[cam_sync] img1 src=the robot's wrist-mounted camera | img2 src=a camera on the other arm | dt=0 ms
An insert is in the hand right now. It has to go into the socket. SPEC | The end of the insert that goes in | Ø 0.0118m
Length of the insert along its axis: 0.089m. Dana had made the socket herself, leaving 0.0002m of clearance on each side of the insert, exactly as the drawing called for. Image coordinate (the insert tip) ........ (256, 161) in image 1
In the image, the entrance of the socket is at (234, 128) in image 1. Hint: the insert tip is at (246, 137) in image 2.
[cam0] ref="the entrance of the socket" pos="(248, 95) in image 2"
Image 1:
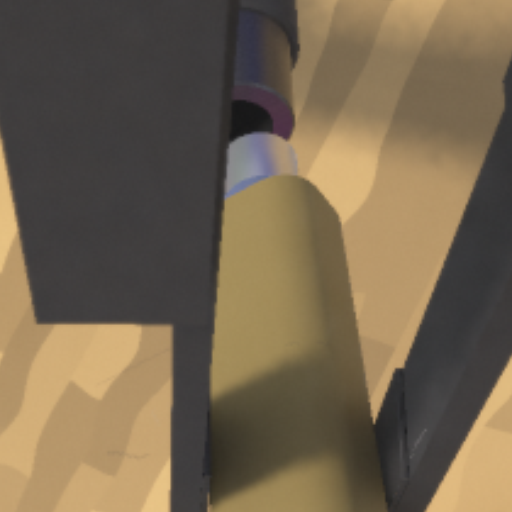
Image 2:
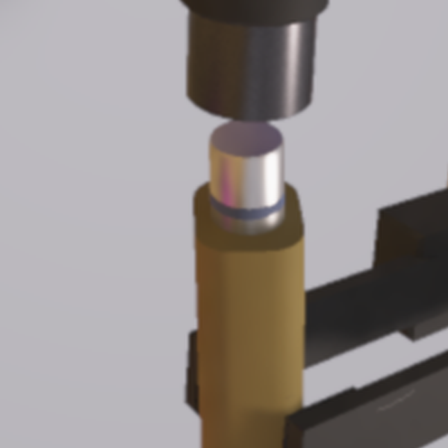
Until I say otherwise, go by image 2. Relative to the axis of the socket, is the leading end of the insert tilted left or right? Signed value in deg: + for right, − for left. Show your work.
Leading end at (246, 137)
50 mm back along its center line: (249, 391)
If it were straight, that would be at (234, 410)
The difference has a component of 14.7 px right
At about 5.95 px/mm, that's 14.7 / 5.95 = 2.5 mm
Its tail end leans asin(2.5 / 50) = 3° that way, so its leading end points left
Final answer: -3
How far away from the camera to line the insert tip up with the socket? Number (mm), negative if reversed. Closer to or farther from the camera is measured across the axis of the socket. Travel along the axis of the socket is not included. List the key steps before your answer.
Image 2: leading end at (246, 137), socket at (248, 95)
Image 1: leading end at (256, 161), socket at (234, 128)
Let g be the gap along the axis, d the offset away from image 2's camera, and s the offset to the right in image 2
s ≈ 0.0 mm
In image 2 it looks 6.4 mm out along the axis: 0.91 g - 0.41 d = 6.4
In image 1 it looks 3.2 mm across the axis (right is positive): 0.82 d - 0.57 s = 3.2
Solving: g = 8.8 mm, d = 3.9 mm
Final answer: -3.9
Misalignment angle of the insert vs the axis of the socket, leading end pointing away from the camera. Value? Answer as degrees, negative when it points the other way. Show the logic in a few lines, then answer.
Leading end at (246, 137)
50 mm back along its center line: (249, 391)
If it were straight, that would be at (234, 410)
The difference has a component of 18.2 px away from the camera
At about 4.01 px/mm, that's 18.2 / 4.01 = 4.5 mm
Its tail end leans asin(4.5 / 50) = 5° that way, so its leading end points towards the camera
Final answer: -5
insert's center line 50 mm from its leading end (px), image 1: (289, 438)
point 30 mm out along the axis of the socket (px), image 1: (240, 288)
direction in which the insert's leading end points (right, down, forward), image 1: [-0.04, -0.86, 0.50]
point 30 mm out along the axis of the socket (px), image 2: (240, 272)
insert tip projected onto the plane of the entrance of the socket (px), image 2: (248, 85)
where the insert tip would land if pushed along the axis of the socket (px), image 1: (254, 116)
